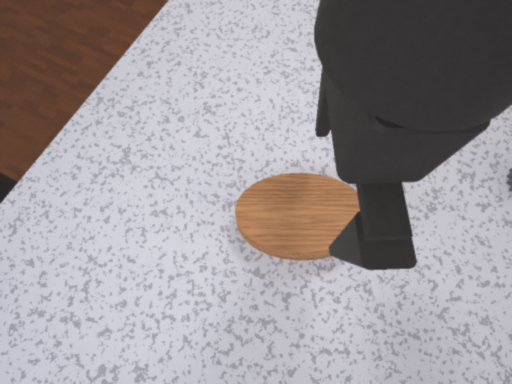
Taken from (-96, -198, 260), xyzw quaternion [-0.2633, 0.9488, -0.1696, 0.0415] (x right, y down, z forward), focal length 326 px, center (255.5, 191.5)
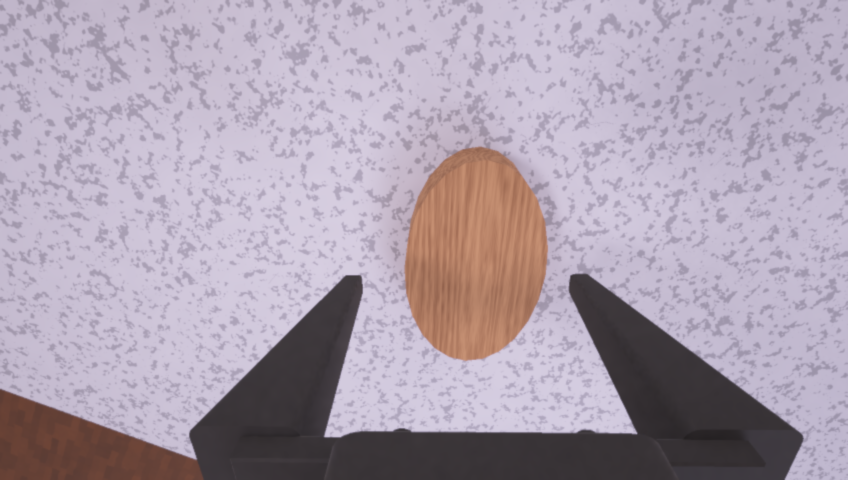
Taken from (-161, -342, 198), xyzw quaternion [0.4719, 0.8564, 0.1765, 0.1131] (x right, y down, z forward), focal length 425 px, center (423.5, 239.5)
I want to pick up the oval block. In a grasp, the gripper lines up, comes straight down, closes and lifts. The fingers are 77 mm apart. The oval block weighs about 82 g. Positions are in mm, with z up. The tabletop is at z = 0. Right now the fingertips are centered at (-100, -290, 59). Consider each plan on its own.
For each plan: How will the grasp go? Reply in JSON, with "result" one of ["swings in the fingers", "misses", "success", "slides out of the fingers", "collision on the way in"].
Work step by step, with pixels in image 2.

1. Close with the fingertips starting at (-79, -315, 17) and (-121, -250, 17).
Open fingertips: (390, 245) and (555, 244)
Their height above the table: 17 mm
Way in: clear.
The fingers overlap it by 10 mm from their tips.
Width at the pads: 63 mm
Once gripped, the pads press on it about 5° from head-on.
Weight: about 82 g
Center of mass: (472, 258), 8 mm horizontally from the middle of where it's gripped
The pads can hold that.
Answer: {"result": "success"}

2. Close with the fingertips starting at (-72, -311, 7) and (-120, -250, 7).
Open fingertips: (393, 250) and (549, 237)
Their height above the table: 7 mm
Way in: clear.
The fingers overlap it by 20 mm from their tips.
Width at the pads: 64 mm
Once gripped, the pads press on it head-on.
Weight: about 82 g
Center of mass: (472, 258), 4 mm horizontally from the middle of where it's gripped
The pads can hold that.
Answer: {"result": "success"}

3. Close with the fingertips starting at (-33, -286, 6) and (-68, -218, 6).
Open fingertips: (394, 327) and (535, 338)
Their height above the table: 6 mm
Way in: clear.
The fingers overlap it by 21 mm from their tips.
They meet a corner or a slope.
That's too steep for friction to hold.
Answer: {"result": "slides out of the fingers"}

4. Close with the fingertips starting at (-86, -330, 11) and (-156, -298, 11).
Open fingertips: (372, 213) and (517, 120)
Their height above the table: 11 mm
Way in: clear.
The fingers overlap it by 16 mm from their tips.
They meet a corner or a slope.
That's too steep for friction to hold.
Answer: {"result": "slides out of the fingers"}

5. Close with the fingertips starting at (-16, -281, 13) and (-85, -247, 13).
Open fingertips: (386, 360) and (513, 300)
Their height above the table: 13 mm
Way in: a finger hits the oval block at (529, 316).
Answer: {"result": "collision on the way in"}

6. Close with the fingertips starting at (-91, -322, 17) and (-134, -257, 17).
Open fingertips: (391, 216) and (561, 215)
Their height above the table: 17 mm
Way in: clear.
The fingers overlap it by 10 mm from their tips.
They meet a corner or a slope.
That's too steep for friction to hold.
Answer: {"result": "slides out of the fingers"}

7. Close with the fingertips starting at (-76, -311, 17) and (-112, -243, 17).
Open fingertips: (394, 253) and (556, 266)
Their height above the table: 17 mm
Way in: clear.
The fingers overlap it by 10 mm from their tips.
Width at the pads: 63 mm
Once gripped, the pads press on it head-on.
Weight: about 82 g
Center of mass: (472, 258), 1 mm horizontally from the middle of where it's gripped
The pads can hold that.
Answer: {"result": "success"}

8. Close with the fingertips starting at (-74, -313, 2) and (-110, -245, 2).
Open fingertips: (391, 241) and (542, 253)
Their height above the table: 2 mm
Way in: clear.
The fingers overlap it by 25 mm from their tips.
Width at the pads: 63 mm
Once gripped, the pads press on it head-on.
Weight: about 82 g
Center of mass: (472, 258), 1 mm horizontally from the middle of where it's gripped
The pads can hold that.
Answer: {"result": "success"}
